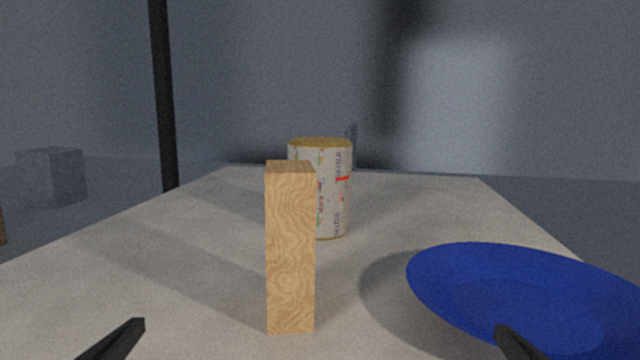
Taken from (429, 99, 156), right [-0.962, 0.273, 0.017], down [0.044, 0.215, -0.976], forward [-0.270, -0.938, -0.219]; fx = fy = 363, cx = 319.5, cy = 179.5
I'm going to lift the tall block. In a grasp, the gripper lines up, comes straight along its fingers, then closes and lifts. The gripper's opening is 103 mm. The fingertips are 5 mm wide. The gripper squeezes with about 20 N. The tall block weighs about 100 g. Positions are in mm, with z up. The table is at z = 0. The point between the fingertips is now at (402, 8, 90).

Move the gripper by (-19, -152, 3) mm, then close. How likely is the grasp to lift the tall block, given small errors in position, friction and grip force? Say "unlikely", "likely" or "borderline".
likely

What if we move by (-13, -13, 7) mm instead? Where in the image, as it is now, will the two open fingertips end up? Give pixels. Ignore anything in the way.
(191, 275) and (499, 282)

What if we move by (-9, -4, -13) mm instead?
(182, 348) and (502, 355)

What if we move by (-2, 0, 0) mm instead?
(154, 322) and (500, 330)

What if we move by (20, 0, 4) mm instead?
(66, 323) and (435, 330)

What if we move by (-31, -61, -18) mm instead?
(240, 273) and (452, 278)

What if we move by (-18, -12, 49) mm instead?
(200, 153) and (531, 159)
